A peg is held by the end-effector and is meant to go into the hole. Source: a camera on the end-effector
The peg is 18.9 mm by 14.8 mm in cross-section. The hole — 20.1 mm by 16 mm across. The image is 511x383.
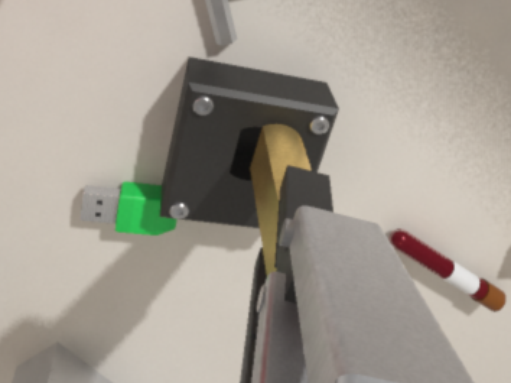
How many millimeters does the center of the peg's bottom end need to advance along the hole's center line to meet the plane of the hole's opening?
1.5 mm

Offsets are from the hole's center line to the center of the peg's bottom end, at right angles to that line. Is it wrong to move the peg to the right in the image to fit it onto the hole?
Yes

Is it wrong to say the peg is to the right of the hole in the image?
No

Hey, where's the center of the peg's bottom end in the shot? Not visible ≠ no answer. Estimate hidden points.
(273, 149)

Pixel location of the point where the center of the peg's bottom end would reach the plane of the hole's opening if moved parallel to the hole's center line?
(272, 146)

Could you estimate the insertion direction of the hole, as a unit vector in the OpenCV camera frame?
[-0.15, -0.46, 0.88]

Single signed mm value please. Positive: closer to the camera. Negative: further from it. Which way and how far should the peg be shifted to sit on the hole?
-1.4

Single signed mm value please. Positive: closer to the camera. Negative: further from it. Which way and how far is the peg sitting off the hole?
1.4

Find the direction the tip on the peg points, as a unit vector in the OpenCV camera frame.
[-0.15, -0.46, 0.88]

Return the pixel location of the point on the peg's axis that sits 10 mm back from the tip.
(277, 167)

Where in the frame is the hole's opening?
(253, 154)

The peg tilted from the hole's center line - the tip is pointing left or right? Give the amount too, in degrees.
0°

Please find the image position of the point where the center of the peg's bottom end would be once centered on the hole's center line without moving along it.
(253, 156)
